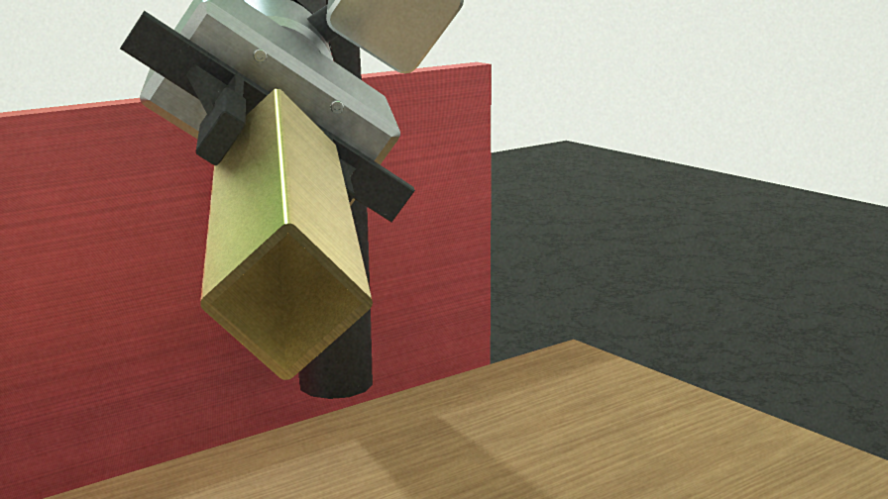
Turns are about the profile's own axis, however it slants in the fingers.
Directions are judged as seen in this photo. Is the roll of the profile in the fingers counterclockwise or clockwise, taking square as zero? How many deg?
clockwise, 12.2 degrees

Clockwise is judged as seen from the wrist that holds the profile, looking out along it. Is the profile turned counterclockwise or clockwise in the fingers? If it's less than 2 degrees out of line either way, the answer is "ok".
counterclockwise
